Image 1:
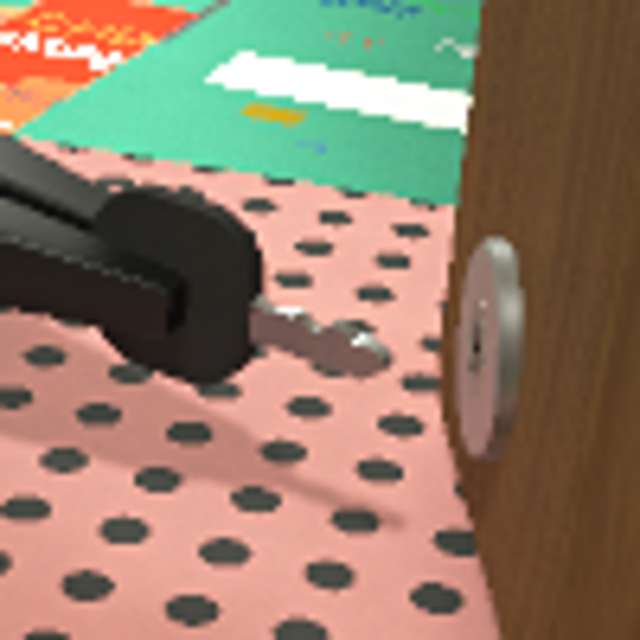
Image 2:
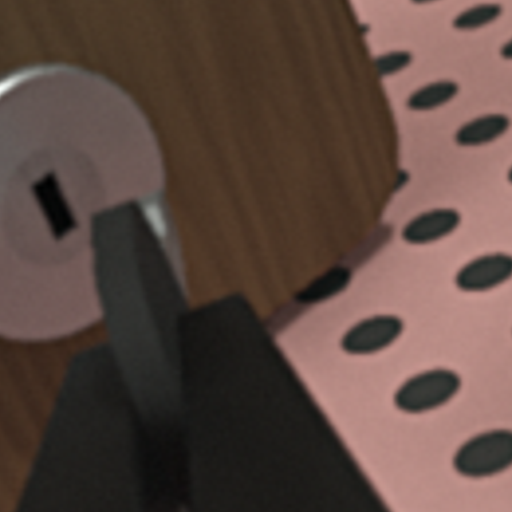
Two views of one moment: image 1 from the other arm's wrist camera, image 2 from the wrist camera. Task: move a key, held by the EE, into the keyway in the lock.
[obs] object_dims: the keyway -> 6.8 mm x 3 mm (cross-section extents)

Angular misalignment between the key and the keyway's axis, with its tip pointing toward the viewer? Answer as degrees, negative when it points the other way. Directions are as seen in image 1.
+30
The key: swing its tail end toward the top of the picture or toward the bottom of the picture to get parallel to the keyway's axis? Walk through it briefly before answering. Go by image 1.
Tip at (388, 362)
30 mm back along its center line: (189, 291)
If it were straight, that would be at (150, 355)
The difference has a component of 67.0 px toward the top of the picture
At about 7.74 px/mm, that's 67.0 / 7.74 = 8.7 mm
Its tail end leans asin(8.7 / 30) = 17° that way, so its tip points toward the bottom of the picture
Answer: Down
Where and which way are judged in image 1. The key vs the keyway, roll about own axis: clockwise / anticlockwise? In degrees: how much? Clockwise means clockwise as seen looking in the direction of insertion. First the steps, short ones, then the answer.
Across its tip, its midline runs from (387, 369) to (389, 355)
Matched to the keyway, that would run from (387, 369) to (389, 355)
So it's rolled about 0°
Answer: 0 degrees
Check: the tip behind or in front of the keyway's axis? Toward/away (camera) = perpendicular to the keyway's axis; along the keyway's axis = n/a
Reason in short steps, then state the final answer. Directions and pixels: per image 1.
Image 1: tip at (388, 362), keyway at (476, 350)
Image 2: tip at (152, 201), keyway at (54, 206)
Let g be the gap along the axis, d the offset away from image 1's camera, and s the offset downward in image 1
s ≈ 1.9 mm
In image 1 it looks 10.9 mm out along the axis: 0.98 g + 0.18 d = 10.9
In image 2 it looks -3.2 mm across the axis (down is positive): 0.97 d + 0.25 s = -3.2
Solving: g = 11.8 mm, d = -3.8 mm
Answer: In front
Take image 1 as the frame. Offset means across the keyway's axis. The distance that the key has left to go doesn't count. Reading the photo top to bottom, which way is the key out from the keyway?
Toward the bottom
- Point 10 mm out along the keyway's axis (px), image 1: (398, 347)
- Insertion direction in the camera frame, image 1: [1.00, 0.03, 0.01]
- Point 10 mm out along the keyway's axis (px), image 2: (110, 223)
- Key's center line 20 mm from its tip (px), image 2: (163, 297)
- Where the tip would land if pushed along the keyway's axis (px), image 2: (85, 182)
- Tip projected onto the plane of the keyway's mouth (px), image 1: (481, 365)
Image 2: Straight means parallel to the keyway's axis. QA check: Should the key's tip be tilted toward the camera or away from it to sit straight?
The tip should be tilted 26° toward the camera.
